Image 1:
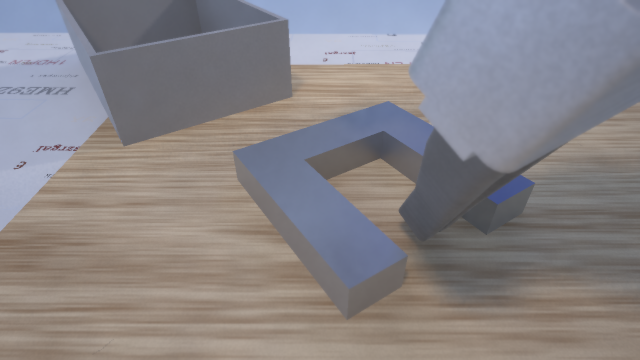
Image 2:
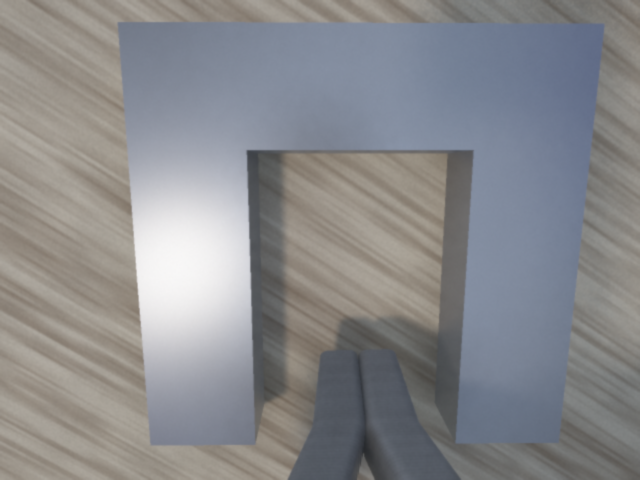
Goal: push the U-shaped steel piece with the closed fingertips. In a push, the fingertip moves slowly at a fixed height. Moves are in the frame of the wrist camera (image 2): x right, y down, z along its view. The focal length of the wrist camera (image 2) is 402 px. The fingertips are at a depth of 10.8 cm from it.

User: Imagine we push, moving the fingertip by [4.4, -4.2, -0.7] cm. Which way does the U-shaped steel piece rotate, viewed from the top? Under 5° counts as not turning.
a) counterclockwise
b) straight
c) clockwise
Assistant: a

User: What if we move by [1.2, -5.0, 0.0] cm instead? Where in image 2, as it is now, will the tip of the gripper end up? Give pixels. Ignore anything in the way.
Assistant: [402, 185]
